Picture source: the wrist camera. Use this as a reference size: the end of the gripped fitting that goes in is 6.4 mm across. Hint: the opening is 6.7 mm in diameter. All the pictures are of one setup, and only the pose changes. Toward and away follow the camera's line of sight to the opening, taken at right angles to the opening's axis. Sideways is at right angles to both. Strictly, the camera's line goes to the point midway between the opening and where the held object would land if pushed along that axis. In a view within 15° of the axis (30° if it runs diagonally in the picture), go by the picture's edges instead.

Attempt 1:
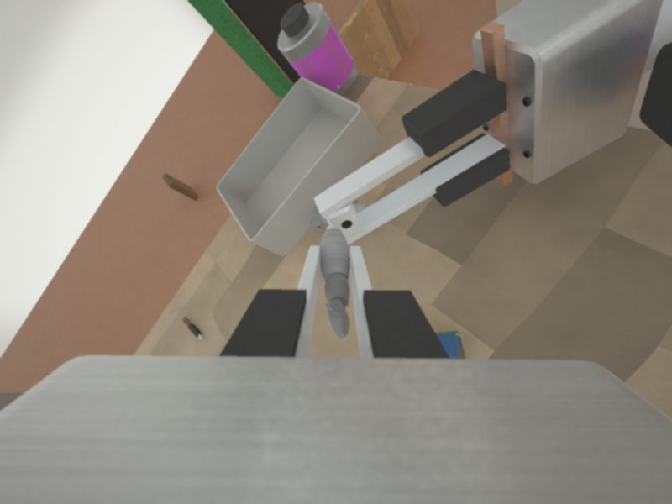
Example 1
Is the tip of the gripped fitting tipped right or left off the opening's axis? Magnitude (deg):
6° right
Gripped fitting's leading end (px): (332, 227)

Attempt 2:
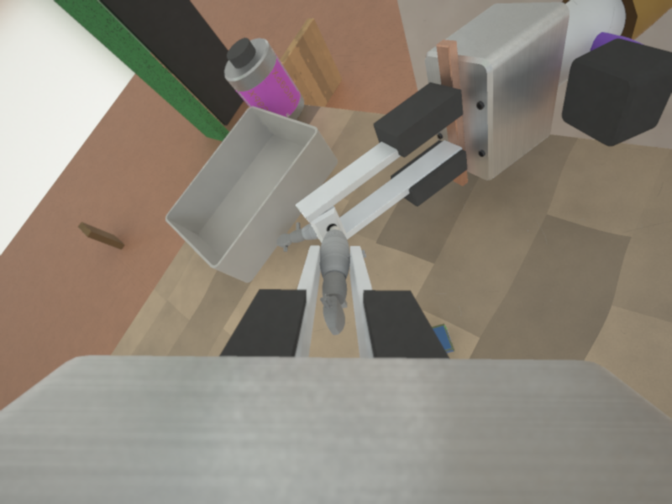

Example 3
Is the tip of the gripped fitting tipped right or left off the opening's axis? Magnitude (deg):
20° right
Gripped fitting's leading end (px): (335, 230)

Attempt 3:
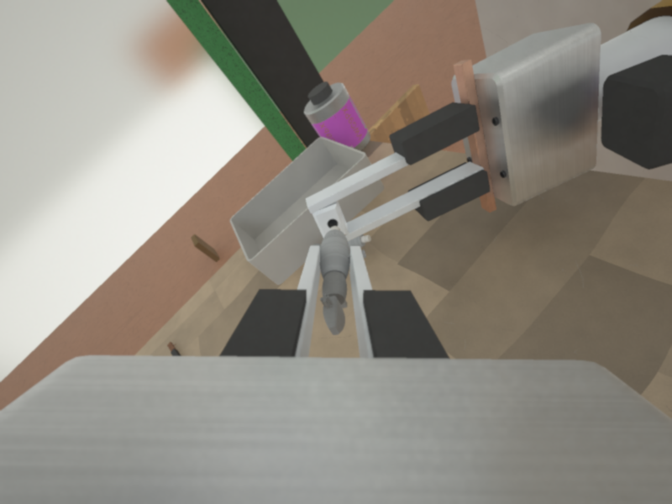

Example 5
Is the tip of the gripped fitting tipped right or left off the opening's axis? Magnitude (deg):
4° right
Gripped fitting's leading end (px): (335, 230)
